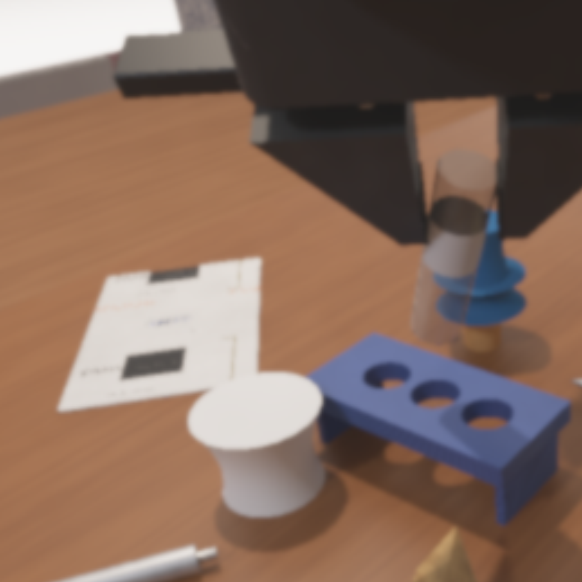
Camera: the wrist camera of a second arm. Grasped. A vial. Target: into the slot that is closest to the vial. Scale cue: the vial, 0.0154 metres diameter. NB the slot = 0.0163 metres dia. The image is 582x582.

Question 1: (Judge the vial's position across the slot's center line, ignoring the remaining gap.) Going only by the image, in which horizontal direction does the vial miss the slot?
Rightward
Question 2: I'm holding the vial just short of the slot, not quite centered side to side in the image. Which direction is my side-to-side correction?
Leftward.
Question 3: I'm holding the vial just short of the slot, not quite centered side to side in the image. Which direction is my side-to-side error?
Rightward.
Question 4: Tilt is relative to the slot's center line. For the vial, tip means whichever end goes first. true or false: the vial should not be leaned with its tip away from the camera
true
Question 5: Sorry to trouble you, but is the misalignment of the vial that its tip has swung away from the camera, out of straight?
Yes
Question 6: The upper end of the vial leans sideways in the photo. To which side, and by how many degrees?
Right, 11°
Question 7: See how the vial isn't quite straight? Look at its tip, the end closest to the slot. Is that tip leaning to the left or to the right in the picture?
Left
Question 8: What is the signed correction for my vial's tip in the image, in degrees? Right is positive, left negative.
11°
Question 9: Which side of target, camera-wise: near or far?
Near.
